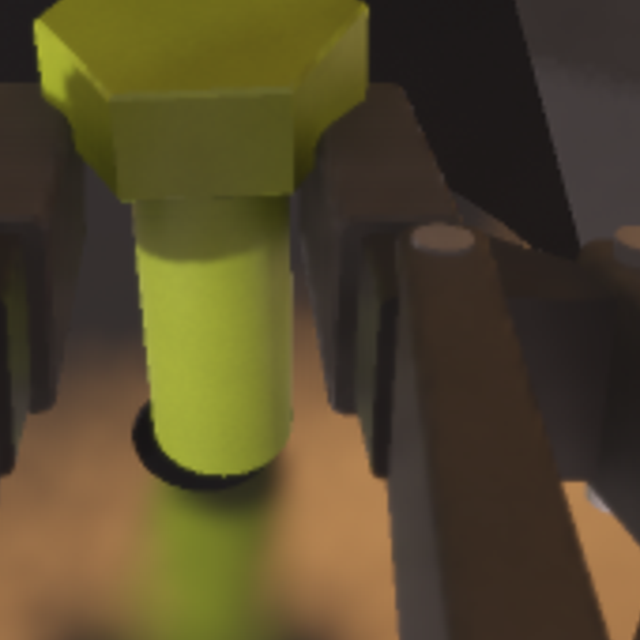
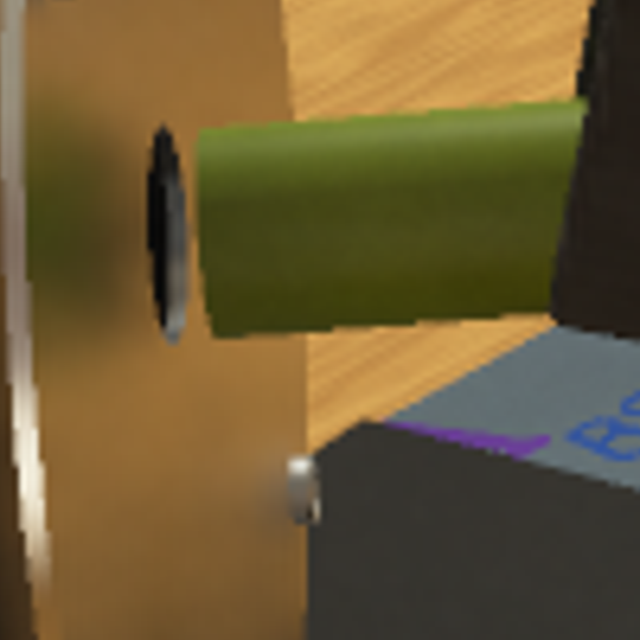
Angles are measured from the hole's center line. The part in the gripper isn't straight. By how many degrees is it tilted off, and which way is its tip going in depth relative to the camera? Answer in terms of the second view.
3°, tip toward the camera

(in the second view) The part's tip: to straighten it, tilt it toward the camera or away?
Away, by 3°.

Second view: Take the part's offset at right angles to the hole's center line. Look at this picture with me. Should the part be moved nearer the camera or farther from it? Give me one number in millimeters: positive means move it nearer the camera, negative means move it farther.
-2.6 mm
